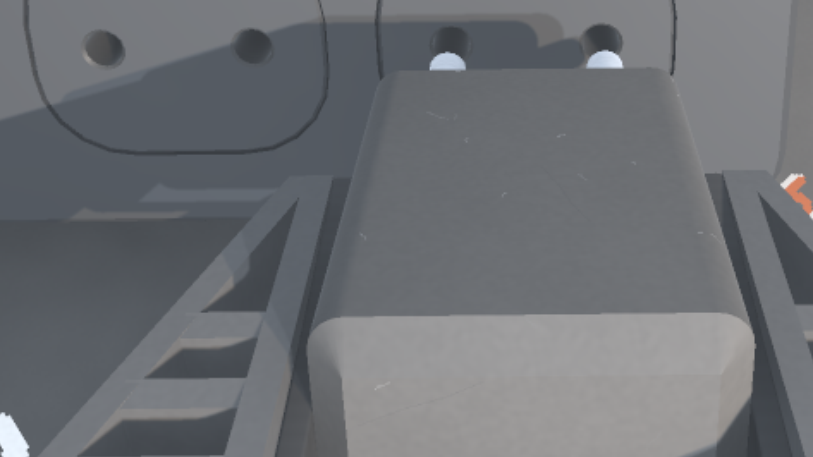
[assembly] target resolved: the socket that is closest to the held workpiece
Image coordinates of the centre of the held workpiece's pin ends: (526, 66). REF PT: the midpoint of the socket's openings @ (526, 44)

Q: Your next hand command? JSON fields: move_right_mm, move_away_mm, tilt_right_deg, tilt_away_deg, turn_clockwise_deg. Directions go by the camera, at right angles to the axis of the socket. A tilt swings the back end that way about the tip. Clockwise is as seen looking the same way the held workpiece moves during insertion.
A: {"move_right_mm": 0.0, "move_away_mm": 0.0, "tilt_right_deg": 0, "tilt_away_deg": 0, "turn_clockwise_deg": 0}
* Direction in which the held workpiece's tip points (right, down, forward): [0.00, -0.36, 0.93]
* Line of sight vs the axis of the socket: 24°
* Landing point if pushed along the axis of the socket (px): (525, 44)
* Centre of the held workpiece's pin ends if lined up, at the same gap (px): (526, 66)
